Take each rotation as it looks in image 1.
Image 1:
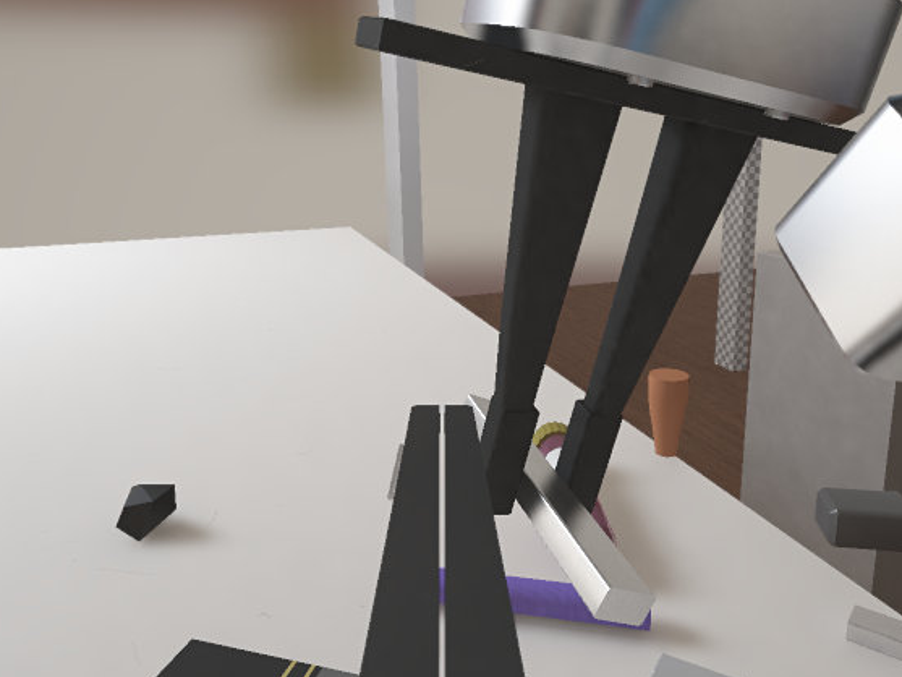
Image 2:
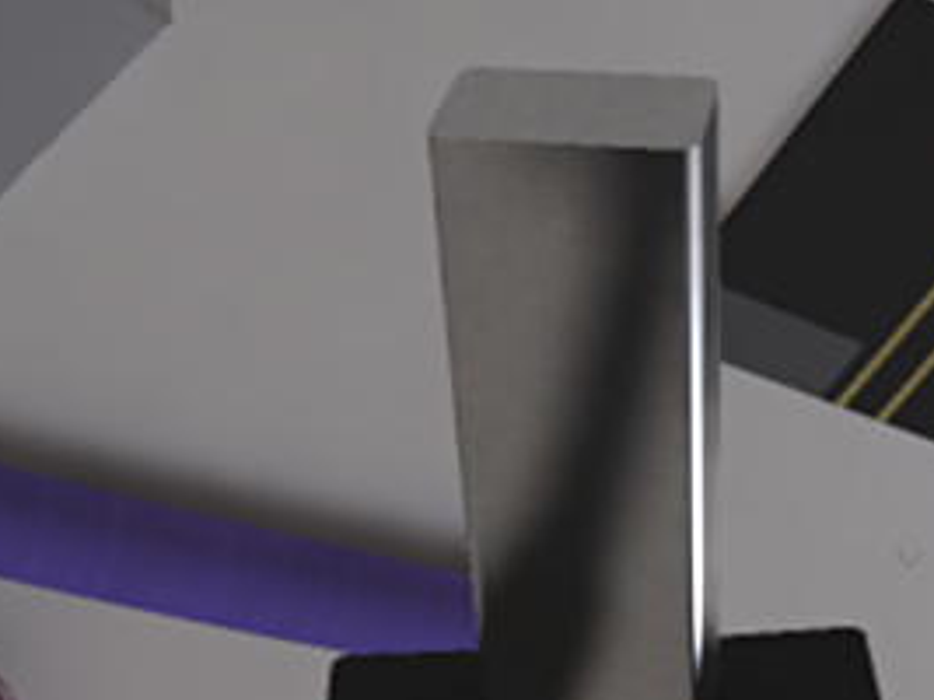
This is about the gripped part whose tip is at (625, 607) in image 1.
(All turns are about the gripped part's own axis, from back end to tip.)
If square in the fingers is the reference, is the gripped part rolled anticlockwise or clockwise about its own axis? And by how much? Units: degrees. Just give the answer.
13 deg clockwise
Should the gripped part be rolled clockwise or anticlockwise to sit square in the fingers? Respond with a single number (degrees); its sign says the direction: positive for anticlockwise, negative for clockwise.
+13
